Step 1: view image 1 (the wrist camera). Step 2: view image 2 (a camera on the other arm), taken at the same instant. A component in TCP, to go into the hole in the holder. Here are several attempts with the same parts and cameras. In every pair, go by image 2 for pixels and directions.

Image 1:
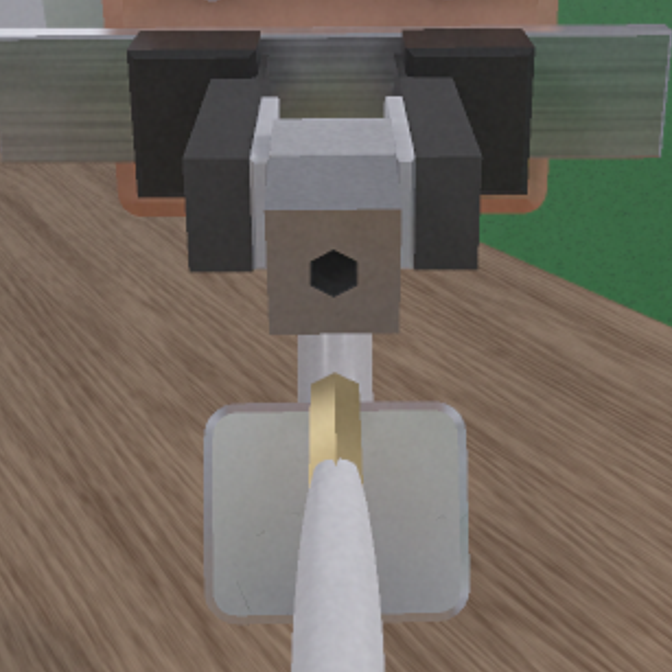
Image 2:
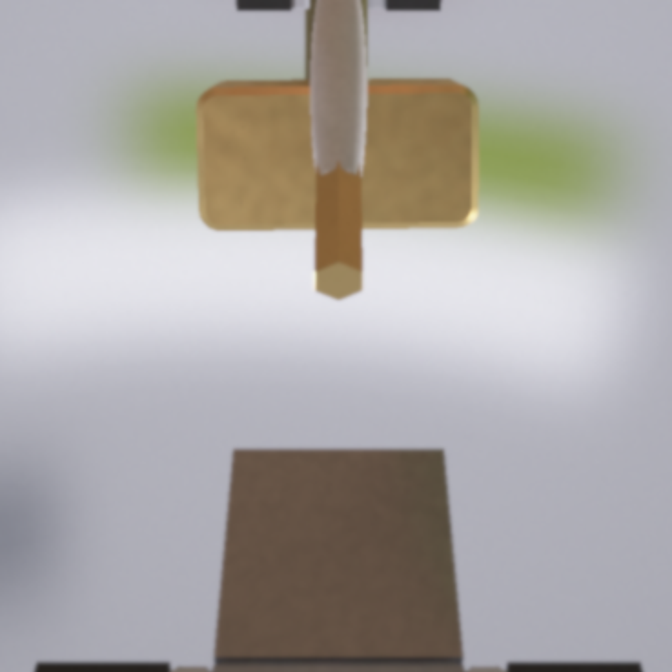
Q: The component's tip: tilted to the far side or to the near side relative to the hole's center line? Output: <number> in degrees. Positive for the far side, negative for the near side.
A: 0
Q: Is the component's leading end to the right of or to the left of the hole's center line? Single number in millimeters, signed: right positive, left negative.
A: 0.0
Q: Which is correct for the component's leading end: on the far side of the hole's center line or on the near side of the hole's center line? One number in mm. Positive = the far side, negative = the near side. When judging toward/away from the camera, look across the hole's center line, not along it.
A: 0.0
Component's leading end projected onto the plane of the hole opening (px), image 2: (338, 513)
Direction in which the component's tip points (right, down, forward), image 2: [0.00, 0.60, -0.80]

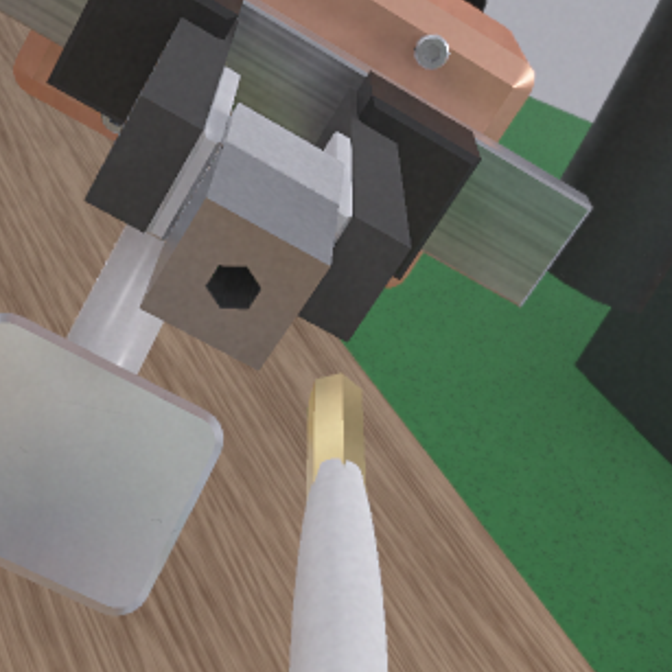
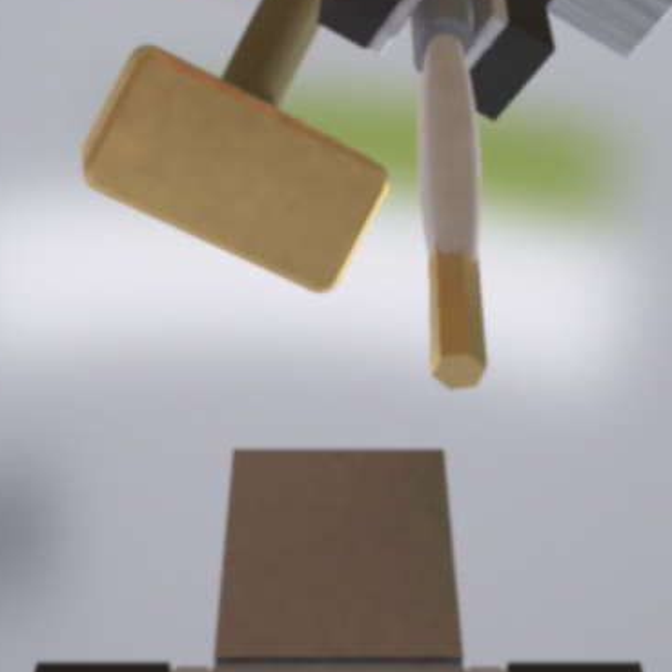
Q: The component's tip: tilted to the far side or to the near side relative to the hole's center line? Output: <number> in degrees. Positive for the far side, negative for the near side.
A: -3
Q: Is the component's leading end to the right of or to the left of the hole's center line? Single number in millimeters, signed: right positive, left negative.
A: 9.4
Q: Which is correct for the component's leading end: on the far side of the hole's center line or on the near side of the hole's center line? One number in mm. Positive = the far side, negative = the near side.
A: 5.2
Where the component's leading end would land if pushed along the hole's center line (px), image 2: (479, 551)
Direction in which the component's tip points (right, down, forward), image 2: [-0.06, 0.56, -0.82]
